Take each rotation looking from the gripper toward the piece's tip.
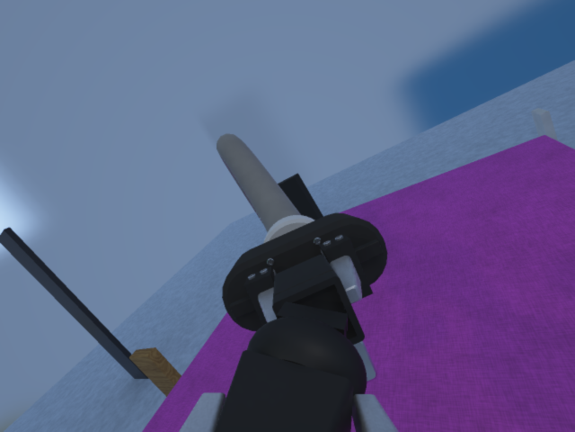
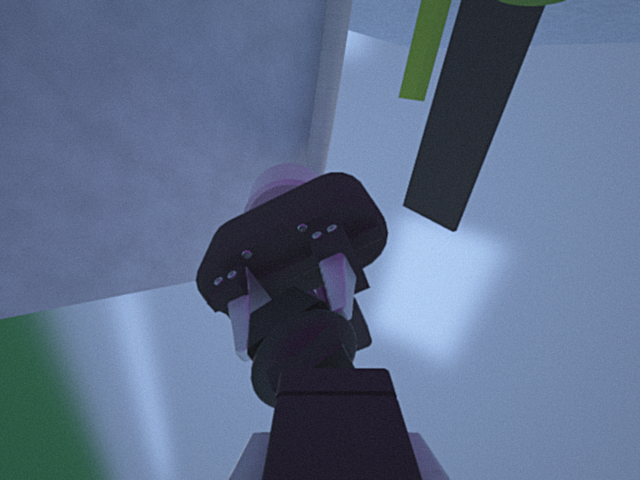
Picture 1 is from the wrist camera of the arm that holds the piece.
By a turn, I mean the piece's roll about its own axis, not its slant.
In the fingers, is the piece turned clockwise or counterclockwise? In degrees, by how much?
counterclockwise, 3°

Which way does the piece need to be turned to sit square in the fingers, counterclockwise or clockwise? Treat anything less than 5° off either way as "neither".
neither
